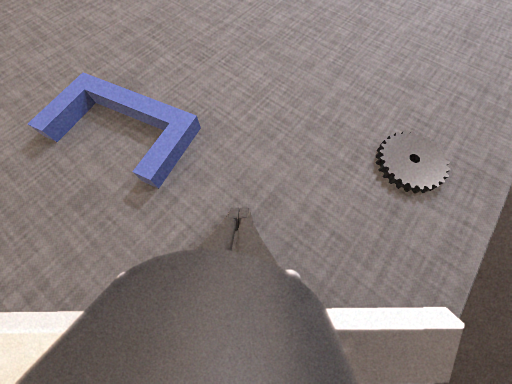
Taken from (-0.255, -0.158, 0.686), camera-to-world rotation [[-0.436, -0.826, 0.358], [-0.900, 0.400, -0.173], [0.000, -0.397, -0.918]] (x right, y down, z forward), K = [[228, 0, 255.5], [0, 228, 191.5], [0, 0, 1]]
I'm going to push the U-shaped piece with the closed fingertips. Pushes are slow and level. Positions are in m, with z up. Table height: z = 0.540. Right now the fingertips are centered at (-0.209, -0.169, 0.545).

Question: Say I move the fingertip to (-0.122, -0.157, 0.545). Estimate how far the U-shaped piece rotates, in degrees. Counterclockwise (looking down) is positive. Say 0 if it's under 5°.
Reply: 10

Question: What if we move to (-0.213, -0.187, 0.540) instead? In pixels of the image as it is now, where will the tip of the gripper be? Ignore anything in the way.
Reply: (268, 209)

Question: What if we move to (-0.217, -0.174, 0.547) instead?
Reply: (252, 219)

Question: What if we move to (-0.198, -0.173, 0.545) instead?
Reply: (239, 197)
